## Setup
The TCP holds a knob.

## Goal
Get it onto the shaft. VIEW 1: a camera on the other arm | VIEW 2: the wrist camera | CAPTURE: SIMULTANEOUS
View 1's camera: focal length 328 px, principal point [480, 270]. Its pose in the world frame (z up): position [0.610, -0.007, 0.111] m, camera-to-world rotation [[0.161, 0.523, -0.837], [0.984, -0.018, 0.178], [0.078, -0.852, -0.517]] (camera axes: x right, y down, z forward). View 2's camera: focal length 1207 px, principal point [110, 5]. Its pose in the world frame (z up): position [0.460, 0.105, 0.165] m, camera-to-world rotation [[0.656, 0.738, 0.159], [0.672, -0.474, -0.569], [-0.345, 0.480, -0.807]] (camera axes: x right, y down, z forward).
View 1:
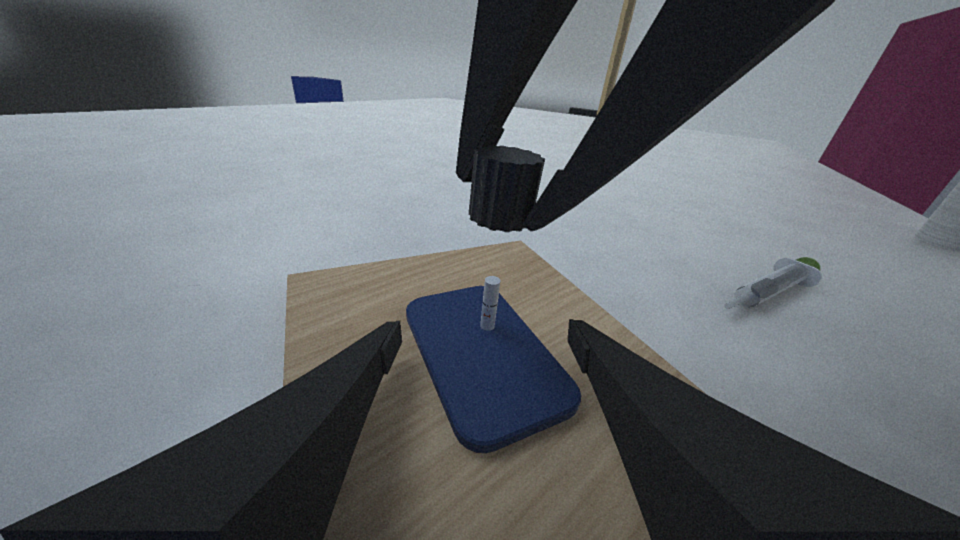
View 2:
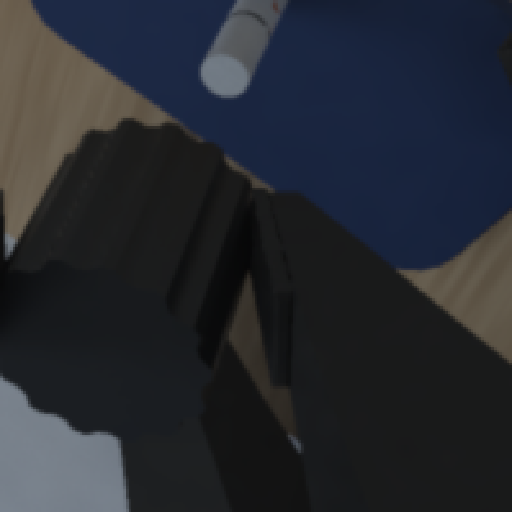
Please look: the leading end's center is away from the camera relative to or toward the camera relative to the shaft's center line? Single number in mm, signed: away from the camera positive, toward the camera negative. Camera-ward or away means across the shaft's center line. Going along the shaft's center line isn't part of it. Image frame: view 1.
0.0
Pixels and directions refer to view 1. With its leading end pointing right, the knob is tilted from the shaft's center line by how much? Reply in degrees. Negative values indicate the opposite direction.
-2
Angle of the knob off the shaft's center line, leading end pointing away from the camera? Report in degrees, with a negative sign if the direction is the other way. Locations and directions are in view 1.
1
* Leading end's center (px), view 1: [499, 218]
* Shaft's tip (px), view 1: [492, 280]
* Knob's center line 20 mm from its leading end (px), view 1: [508, 162]
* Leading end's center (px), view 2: [158, 205]
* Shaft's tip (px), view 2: [224, 75]
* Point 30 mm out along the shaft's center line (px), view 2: [150, 221]
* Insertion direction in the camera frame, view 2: [0.34, -0.48, 0.81]
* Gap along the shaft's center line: 27.2 mm
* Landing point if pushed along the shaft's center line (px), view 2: [224, 75]
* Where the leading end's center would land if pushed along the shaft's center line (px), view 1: [492, 280]
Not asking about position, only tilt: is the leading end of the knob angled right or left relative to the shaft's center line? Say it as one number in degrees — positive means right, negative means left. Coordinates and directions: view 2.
-2
